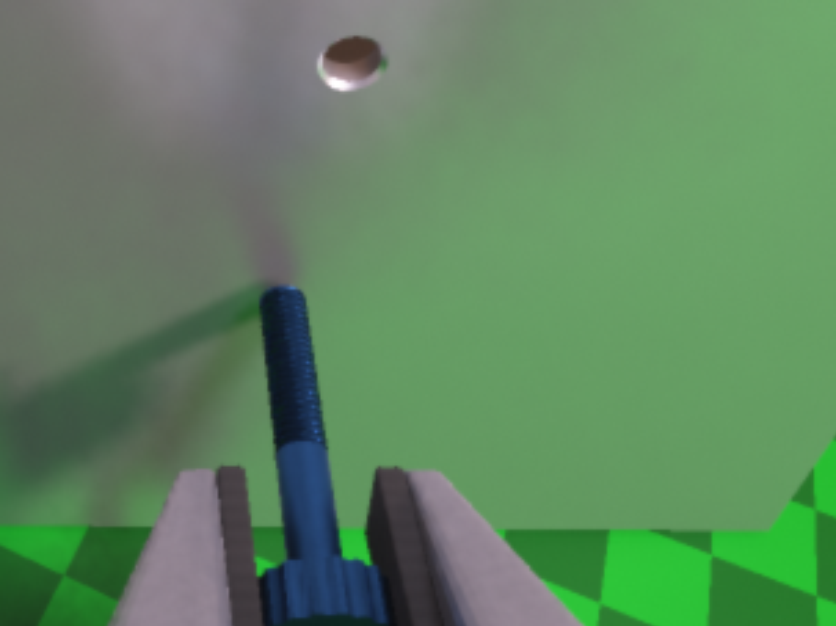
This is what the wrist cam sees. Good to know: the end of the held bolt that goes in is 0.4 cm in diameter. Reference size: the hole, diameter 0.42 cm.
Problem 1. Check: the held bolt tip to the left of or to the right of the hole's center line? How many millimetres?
left, 8.2 mm

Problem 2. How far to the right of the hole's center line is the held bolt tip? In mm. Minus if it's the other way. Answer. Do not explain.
-8.2

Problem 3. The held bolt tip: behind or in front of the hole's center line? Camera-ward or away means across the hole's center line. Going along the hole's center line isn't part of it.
behind

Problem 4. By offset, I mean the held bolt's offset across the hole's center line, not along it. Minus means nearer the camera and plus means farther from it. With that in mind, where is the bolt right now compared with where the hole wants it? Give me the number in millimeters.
+23.9 mm
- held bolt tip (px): (282, 299)
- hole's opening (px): (352, 63)
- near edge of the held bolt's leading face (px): (279, 284)
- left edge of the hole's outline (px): (323, 68)
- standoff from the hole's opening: 1.1 mm
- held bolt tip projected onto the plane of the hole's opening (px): (280, 288)
